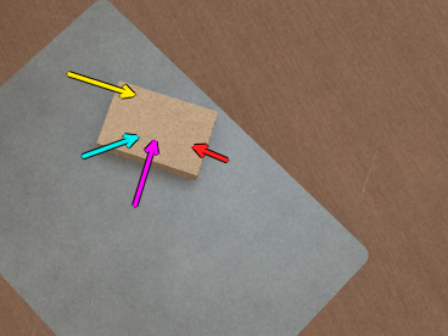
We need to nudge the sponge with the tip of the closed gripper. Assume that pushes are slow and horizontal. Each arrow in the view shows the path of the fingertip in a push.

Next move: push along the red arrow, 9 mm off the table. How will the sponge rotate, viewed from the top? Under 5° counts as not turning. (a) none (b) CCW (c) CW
a
